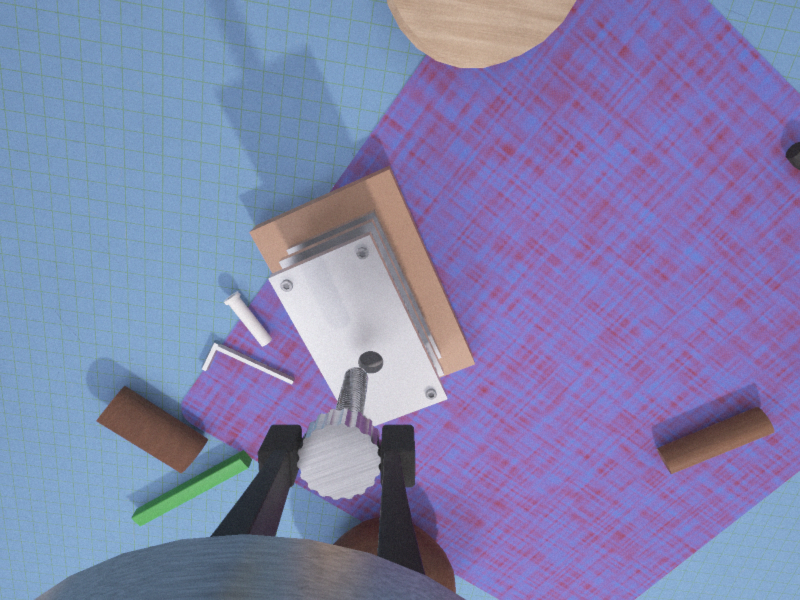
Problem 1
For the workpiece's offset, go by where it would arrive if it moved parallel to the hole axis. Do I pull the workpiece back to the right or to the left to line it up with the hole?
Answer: right

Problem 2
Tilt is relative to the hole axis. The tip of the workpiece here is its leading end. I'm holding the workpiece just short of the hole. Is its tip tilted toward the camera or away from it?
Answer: Away from the camera.
